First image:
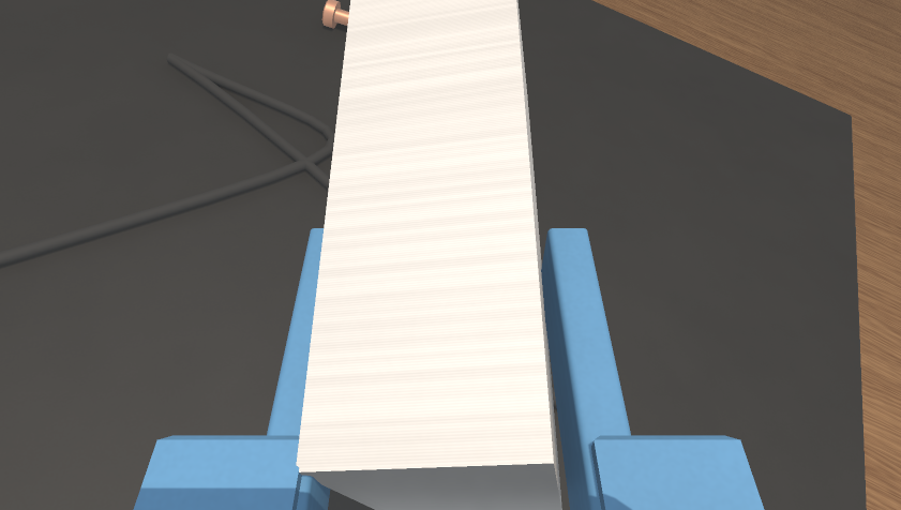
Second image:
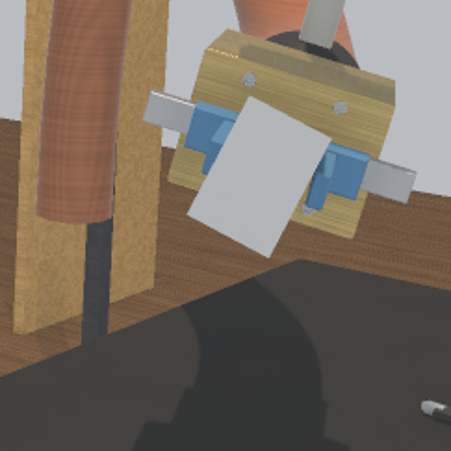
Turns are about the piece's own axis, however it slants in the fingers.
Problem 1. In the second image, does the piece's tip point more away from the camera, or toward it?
Toward

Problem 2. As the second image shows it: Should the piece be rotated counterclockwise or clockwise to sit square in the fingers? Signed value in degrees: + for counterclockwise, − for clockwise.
10.4

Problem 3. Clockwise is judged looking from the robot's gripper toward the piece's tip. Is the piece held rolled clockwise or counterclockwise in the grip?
Counterclockwise
